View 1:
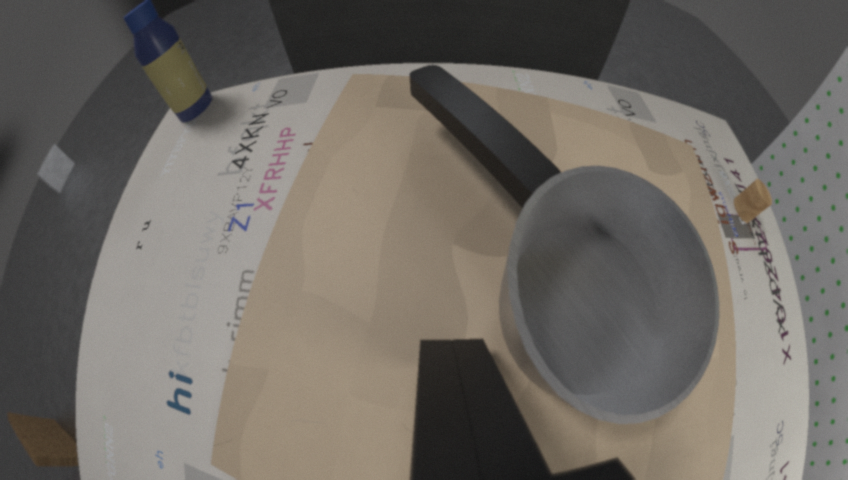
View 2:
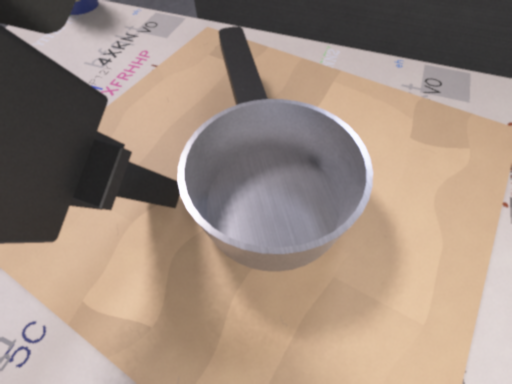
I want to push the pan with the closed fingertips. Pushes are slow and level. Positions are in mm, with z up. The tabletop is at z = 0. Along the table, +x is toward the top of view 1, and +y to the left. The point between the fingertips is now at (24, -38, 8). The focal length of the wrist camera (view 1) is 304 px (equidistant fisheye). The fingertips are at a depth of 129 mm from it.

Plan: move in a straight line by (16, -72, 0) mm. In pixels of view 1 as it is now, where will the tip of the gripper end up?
(591, 313)

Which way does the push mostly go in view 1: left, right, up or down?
right

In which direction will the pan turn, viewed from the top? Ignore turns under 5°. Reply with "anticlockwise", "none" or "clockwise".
anticlockwise
